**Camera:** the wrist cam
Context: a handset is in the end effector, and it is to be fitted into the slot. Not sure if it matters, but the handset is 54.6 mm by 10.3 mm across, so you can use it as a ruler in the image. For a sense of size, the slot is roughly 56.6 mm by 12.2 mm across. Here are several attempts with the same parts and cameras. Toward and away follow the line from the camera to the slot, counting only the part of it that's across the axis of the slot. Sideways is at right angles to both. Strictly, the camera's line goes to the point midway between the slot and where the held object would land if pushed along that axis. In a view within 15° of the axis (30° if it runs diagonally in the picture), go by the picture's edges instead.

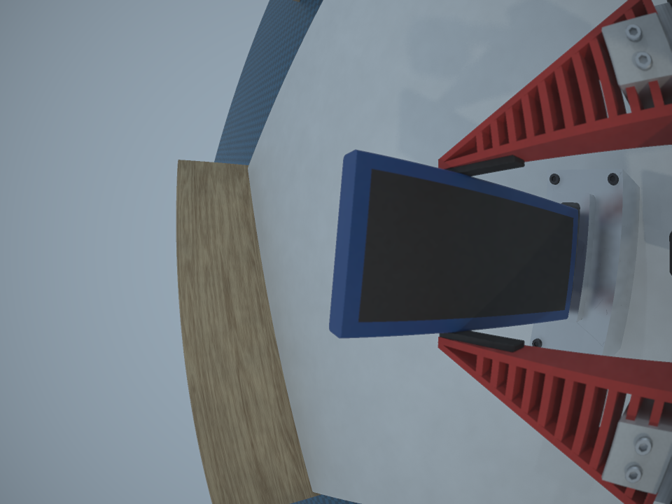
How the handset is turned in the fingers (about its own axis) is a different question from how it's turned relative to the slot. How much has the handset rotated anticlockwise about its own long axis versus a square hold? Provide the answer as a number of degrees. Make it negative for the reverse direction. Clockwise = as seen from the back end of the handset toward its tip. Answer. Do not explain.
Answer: -4
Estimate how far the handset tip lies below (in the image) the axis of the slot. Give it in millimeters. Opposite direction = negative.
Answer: 4
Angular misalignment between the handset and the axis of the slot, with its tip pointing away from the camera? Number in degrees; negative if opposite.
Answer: -9
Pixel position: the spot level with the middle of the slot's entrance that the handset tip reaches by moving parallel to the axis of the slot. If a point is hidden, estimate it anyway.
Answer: (572, 263)
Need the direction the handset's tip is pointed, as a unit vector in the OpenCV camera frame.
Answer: [0.93, 0.07, 0.36]

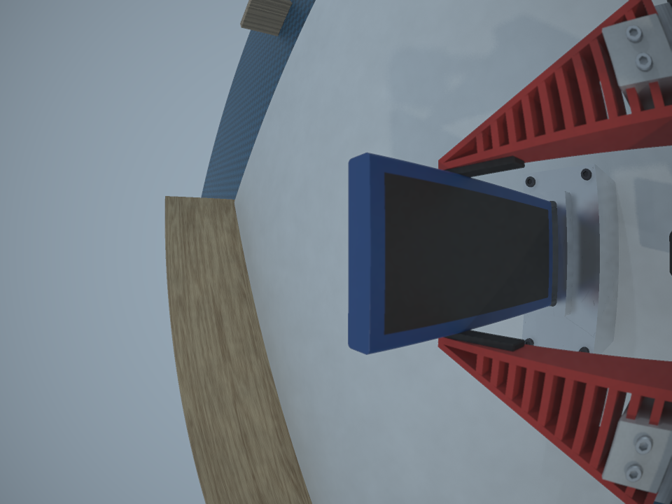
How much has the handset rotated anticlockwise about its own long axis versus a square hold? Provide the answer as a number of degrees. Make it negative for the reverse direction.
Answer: 0
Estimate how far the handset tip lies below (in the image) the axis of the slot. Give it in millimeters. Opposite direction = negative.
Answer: 0
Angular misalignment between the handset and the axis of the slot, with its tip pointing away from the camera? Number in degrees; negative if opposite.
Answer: 0
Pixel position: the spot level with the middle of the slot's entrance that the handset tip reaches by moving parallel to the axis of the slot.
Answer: (548, 253)
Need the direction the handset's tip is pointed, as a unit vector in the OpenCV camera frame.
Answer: [0.85, 0.00, 0.53]

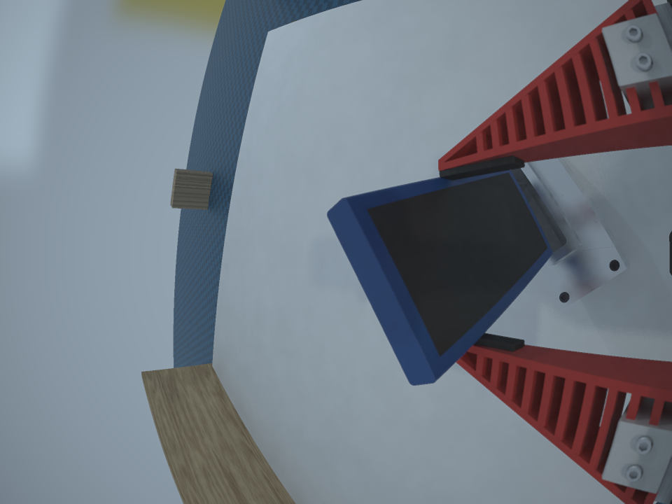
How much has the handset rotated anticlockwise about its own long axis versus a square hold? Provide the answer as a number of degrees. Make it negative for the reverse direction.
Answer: 22
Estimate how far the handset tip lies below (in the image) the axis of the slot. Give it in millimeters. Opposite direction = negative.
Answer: 5
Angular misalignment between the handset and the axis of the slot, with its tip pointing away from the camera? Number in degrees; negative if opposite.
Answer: 7
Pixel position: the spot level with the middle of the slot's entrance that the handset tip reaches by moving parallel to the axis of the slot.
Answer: (535, 215)
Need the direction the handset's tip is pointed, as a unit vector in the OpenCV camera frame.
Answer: [0.74, -0.27, 0.62]

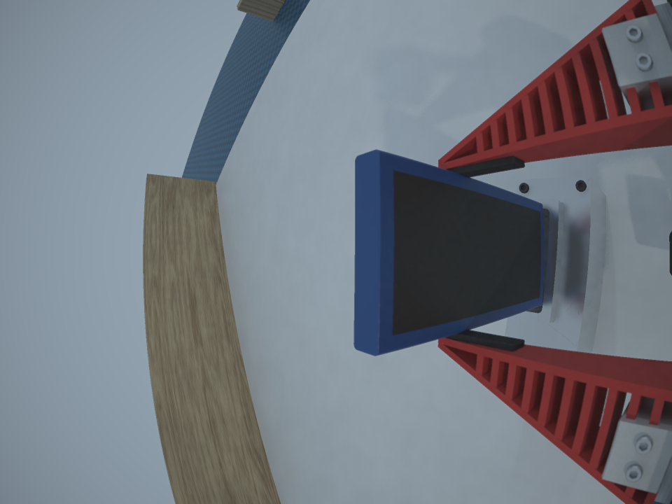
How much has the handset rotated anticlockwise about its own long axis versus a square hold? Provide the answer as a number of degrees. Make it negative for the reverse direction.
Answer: 0
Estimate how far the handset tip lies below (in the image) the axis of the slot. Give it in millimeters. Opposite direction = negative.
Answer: -3
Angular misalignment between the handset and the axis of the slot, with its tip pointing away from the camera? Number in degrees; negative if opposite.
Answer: 0
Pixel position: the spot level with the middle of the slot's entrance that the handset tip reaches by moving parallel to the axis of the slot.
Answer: (537, 254)
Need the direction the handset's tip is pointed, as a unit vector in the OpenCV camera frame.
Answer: [0.81, 0.01, 0.59]

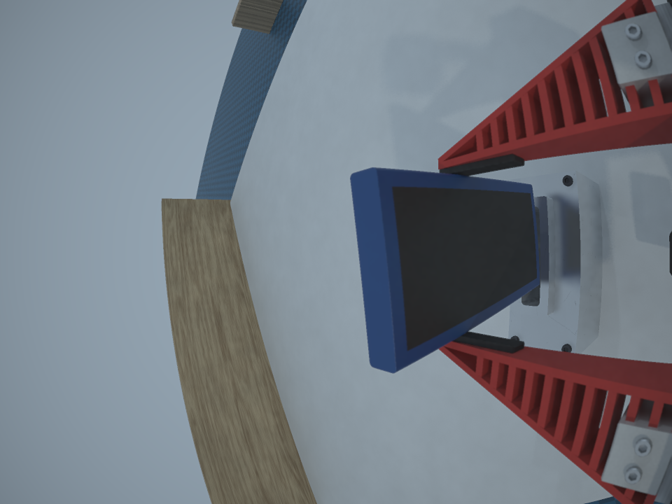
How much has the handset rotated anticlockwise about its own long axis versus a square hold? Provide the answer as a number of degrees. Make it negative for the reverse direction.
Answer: 1
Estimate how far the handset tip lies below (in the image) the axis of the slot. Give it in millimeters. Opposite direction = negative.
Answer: -12
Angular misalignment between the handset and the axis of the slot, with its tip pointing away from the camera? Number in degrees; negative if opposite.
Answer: 6
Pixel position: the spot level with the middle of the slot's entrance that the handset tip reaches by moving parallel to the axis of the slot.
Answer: (536, 235)
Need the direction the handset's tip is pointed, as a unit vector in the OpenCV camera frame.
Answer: [0.78, -0.12, 0.62]

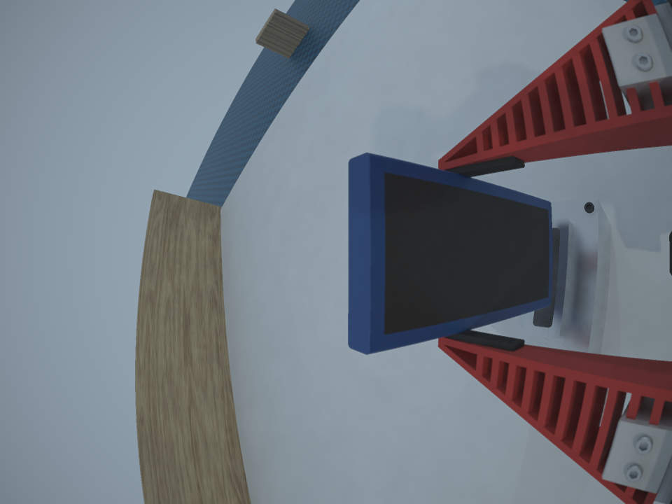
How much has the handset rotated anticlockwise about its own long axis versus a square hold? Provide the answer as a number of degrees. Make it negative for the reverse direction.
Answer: 0
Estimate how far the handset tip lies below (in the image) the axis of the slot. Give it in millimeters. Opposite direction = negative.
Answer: -10
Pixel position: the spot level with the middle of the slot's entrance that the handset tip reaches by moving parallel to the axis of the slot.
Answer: (552, 259)
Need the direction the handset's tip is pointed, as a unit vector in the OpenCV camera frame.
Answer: [0.85, 0.00, 0.53]

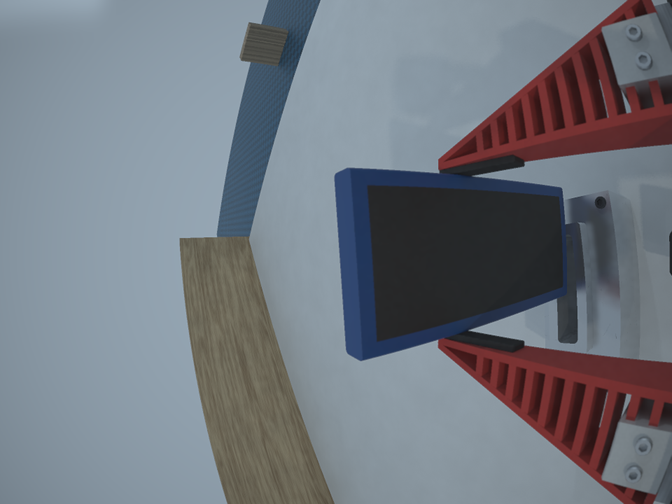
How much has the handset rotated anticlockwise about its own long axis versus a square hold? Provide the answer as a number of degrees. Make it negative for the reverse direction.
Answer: 0
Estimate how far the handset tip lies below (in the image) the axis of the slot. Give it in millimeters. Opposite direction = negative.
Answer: -25
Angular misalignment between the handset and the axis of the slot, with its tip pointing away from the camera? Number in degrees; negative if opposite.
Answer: -4
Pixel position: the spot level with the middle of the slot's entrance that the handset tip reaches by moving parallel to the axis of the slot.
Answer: (561, 241)
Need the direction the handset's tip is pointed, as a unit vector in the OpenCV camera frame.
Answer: [0.90, -0.08, 0.43]

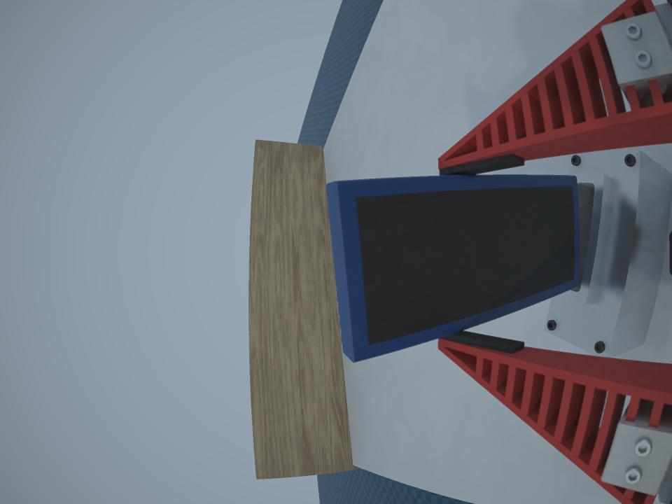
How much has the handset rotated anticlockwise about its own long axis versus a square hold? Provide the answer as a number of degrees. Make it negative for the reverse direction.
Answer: -6
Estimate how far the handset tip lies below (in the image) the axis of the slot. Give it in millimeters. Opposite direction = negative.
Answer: -2
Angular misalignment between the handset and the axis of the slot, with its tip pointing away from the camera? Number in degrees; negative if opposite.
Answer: 4
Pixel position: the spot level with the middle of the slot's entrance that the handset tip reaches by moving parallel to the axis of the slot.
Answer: (583, 233)
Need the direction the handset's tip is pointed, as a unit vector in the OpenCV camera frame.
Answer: [0.94, -0.14, 0.32]
